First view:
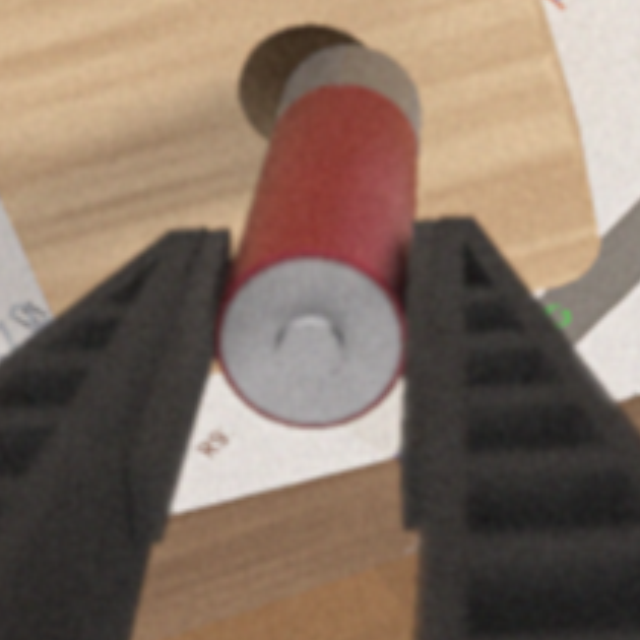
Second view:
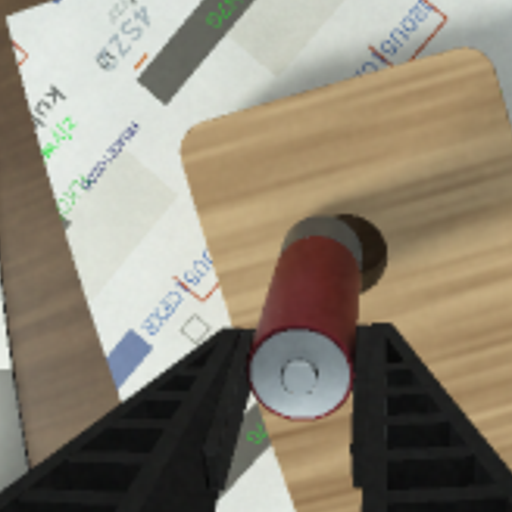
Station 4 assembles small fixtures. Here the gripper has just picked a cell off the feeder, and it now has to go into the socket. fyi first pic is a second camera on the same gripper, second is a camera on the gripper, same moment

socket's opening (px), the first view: x=311, y=90
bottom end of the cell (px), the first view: x=351, y=111
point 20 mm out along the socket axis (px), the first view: x=299, y=193
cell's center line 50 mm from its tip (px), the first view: x=311, y=343
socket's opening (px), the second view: x=345, y=255
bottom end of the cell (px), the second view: x=321, y=252
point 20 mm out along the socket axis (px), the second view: x=339, y=276
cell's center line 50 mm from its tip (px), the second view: x=300, y=375
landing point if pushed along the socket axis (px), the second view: x=322, y=250
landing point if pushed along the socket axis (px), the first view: x=352, y=98
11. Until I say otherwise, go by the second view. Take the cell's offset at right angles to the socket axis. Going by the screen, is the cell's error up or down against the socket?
The error is up on the screen.
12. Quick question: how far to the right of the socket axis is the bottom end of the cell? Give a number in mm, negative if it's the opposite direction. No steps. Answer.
-4.2
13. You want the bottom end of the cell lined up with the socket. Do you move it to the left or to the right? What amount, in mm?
right, 4.2 mm
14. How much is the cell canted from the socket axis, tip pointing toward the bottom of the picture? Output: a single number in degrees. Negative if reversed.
-9
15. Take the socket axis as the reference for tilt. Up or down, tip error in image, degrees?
Up 9°
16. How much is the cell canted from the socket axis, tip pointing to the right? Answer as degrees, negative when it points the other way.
-1
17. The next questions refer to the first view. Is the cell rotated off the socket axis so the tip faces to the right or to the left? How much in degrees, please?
right, 2 degrees
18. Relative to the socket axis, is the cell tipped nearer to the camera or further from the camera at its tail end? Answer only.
nearer
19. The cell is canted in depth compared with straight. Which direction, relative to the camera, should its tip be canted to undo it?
Toward the camera
